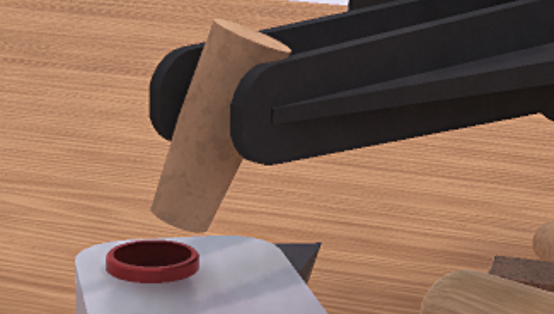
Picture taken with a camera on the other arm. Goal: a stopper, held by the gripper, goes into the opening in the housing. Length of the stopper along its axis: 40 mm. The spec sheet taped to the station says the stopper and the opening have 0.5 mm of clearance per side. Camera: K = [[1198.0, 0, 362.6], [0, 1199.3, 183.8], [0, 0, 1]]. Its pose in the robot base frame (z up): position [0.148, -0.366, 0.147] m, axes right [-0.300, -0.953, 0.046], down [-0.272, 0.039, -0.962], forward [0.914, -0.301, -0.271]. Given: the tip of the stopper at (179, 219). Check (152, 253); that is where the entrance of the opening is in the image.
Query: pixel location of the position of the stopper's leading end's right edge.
(207, 228)
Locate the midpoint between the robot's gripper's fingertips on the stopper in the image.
(194, 111)
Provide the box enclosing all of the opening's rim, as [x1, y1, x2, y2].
[113, 241, 192, 266]
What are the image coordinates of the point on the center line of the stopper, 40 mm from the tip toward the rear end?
(252, 35)
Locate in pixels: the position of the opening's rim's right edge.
(192, 253)
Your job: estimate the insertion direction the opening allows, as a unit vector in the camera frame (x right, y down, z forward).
[-0.05, 0.96, 0.27]
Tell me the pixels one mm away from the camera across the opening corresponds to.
1.6
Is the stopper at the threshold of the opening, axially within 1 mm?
No
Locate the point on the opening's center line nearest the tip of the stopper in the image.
(152, 213)
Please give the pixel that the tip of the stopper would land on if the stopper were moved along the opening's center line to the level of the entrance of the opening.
(179, 260)
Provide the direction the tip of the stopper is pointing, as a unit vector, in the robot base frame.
[0.06, 0.34, -0.94]
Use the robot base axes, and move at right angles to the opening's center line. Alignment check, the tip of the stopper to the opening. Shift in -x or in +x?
+x
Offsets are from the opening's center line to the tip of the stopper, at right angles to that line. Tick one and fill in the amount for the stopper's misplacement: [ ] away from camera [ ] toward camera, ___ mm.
Toward camera, 4.2 mm
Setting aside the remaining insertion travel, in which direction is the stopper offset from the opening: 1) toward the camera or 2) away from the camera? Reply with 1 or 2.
1
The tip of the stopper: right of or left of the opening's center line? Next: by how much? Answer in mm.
Right, 5.3 mm
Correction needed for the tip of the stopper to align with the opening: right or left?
Left
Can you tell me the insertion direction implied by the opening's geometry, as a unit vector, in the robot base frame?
[0.00, 0.00, -1.00]
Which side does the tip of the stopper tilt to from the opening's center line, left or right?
Left
